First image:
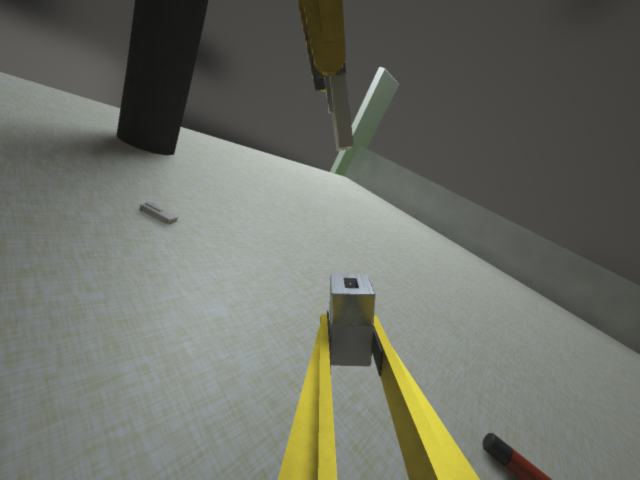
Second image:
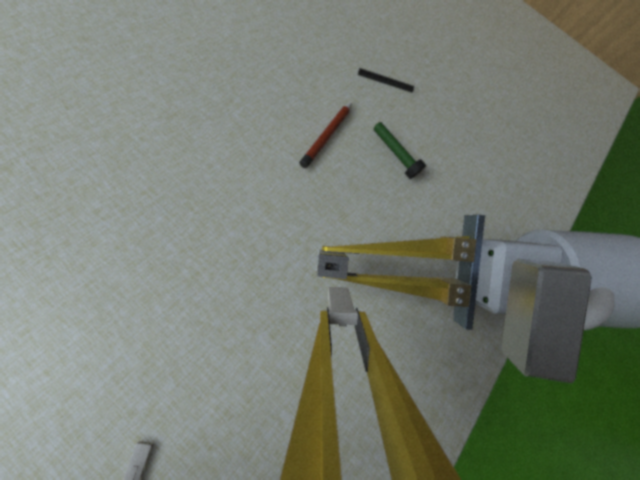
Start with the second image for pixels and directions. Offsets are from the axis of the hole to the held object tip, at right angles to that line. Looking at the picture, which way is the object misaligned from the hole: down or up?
Down
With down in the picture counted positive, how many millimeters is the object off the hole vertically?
4 mm
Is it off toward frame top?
No
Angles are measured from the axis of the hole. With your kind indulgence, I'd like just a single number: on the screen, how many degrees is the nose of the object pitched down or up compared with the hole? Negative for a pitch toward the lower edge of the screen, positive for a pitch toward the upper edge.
+9.1°
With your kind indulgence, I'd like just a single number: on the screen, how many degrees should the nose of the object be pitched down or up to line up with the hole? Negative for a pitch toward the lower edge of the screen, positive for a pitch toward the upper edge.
-9.1°
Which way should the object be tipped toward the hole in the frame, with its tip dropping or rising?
dropping
